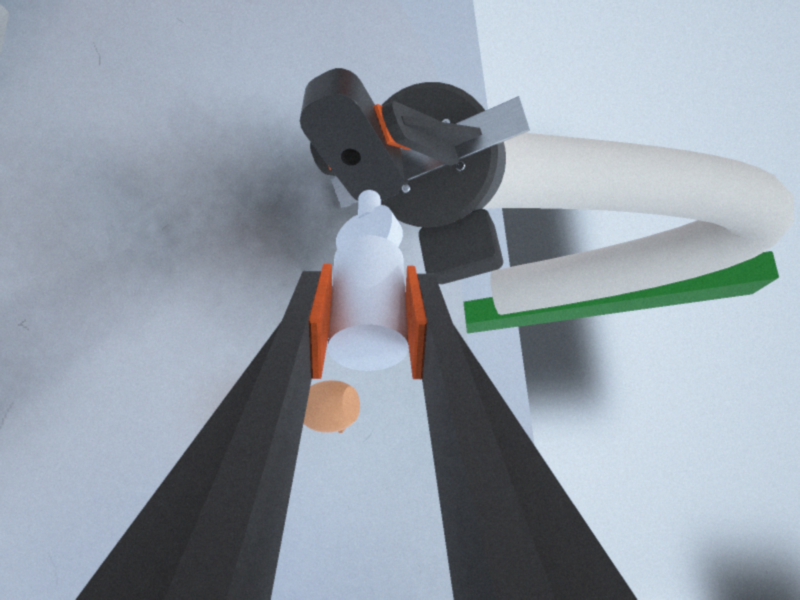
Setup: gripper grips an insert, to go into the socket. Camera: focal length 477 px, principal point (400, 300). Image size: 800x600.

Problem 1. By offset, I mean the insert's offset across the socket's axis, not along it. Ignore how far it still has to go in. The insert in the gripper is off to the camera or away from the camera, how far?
To the camera, 5.7 mm.
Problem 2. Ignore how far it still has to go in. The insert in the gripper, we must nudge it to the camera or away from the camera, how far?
Away from the camera, 5.7 mm.
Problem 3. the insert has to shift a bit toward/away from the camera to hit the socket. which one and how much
away, 5.7 mm
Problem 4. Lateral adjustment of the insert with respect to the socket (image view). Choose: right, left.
Left
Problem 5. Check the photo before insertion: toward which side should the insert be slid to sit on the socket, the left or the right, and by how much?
The left, 6.6 mm
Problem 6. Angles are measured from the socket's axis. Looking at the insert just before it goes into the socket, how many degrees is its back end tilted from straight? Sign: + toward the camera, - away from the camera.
+3.4°
